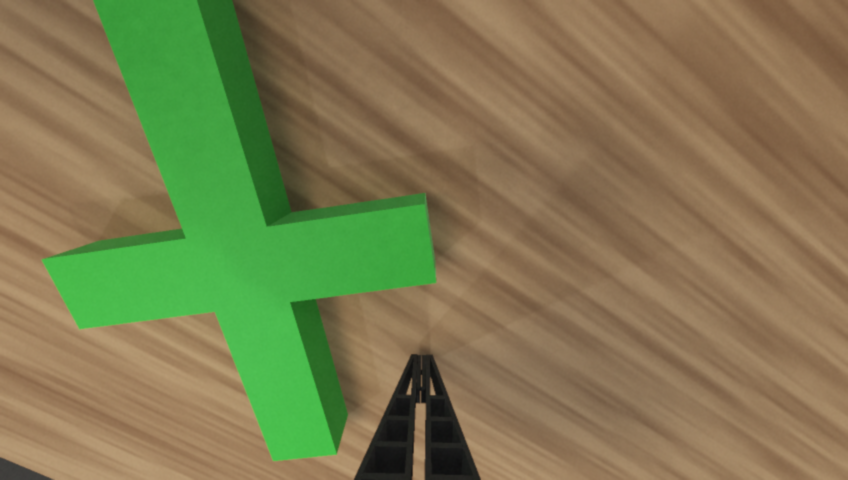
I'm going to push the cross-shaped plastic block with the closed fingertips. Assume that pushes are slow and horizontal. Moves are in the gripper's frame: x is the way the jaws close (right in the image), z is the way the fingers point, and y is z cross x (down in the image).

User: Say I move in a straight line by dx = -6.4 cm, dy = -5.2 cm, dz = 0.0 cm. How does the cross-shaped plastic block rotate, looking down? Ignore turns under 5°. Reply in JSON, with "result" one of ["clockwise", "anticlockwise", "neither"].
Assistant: {"result": "neither"}
